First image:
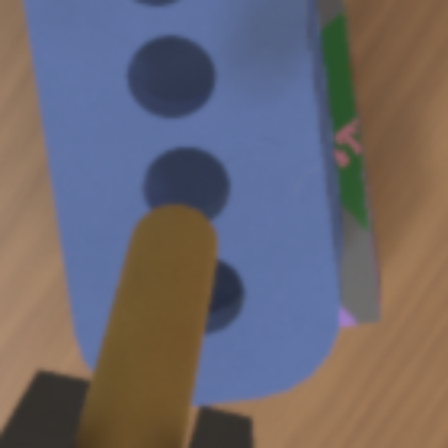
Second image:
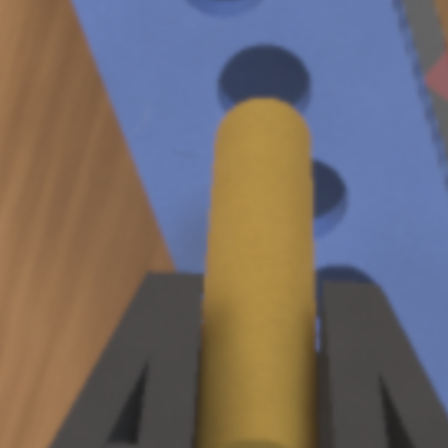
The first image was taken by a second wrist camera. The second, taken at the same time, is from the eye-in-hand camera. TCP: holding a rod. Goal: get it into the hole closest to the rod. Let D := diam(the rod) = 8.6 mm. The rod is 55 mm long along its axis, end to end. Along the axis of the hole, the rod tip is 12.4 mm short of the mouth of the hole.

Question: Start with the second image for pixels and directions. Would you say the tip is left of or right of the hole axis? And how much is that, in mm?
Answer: 0.0 mm
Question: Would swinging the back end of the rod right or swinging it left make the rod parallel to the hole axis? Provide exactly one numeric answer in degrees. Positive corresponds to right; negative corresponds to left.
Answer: 0
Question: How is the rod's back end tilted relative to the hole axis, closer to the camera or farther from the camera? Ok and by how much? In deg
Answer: 0°
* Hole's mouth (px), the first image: (186, 187)
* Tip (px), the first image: (173, 245)
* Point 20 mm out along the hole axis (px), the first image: (165, 283)
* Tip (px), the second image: (262, 143)
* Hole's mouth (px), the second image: (264, 89)
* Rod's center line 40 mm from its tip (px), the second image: (257, 377)
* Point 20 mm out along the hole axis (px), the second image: (262, 181)
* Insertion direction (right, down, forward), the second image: [0.05, -0.55, 0.83]
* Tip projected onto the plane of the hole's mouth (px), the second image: (264, 87)
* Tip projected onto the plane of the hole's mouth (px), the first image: (186, 188)
